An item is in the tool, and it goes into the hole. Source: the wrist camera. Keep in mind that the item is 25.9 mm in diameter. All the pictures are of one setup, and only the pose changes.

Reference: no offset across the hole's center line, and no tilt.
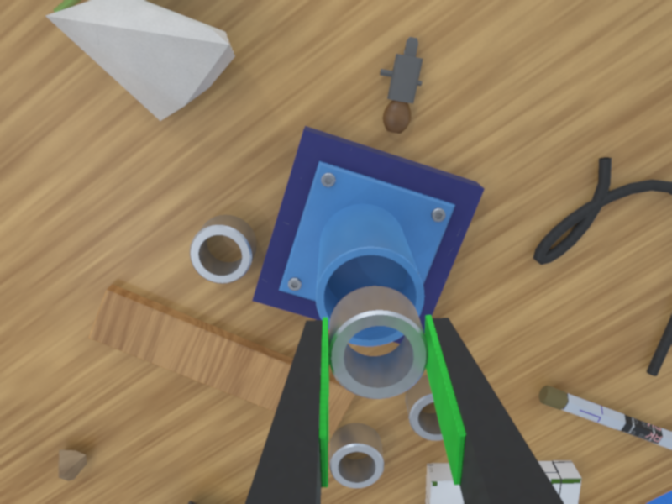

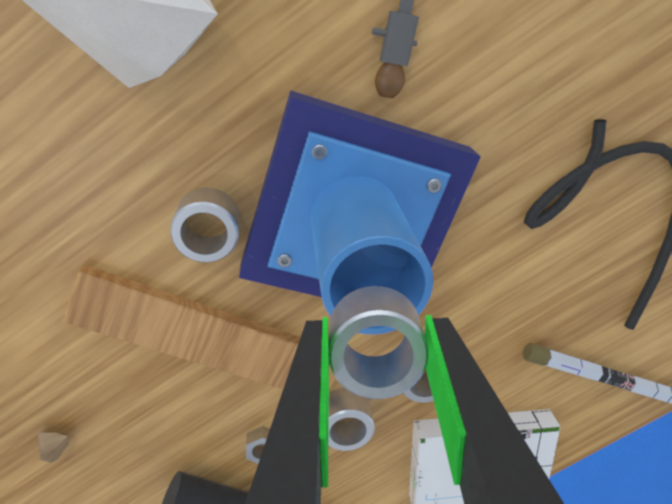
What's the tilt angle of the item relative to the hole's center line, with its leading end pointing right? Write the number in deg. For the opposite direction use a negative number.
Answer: 3
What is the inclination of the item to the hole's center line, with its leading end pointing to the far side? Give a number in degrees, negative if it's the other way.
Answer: 9
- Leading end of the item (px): [374, 328]
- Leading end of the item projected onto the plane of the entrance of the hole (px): [366, 300]

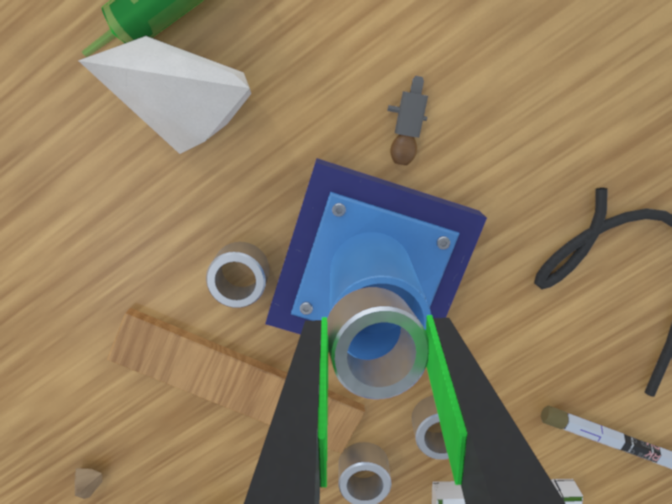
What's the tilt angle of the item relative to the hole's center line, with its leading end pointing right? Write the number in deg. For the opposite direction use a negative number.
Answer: -8
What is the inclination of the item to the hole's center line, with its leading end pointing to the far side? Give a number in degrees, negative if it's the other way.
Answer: 2
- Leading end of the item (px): [369, 330]
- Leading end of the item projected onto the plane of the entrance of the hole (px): [364, 293]
